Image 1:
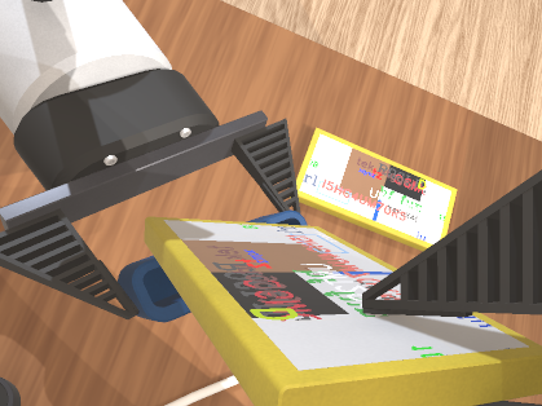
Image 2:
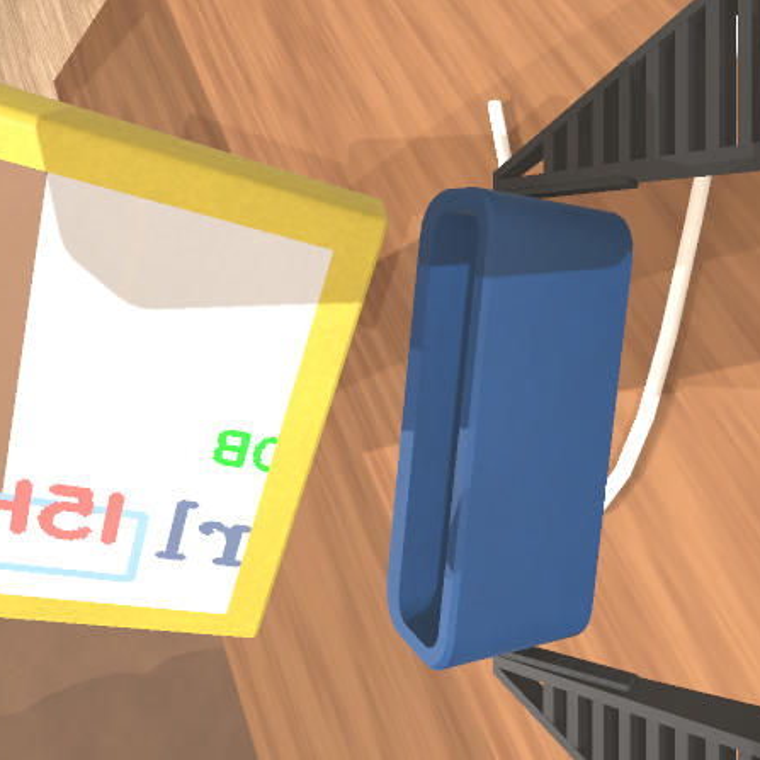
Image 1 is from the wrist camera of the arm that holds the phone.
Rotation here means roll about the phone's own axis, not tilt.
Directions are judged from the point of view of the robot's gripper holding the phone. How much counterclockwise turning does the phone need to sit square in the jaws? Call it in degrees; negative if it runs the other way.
1

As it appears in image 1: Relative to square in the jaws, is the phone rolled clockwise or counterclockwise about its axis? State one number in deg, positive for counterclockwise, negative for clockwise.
-1

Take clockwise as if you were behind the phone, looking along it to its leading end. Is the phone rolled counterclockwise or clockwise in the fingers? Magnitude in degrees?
Clockwise, 1 deg
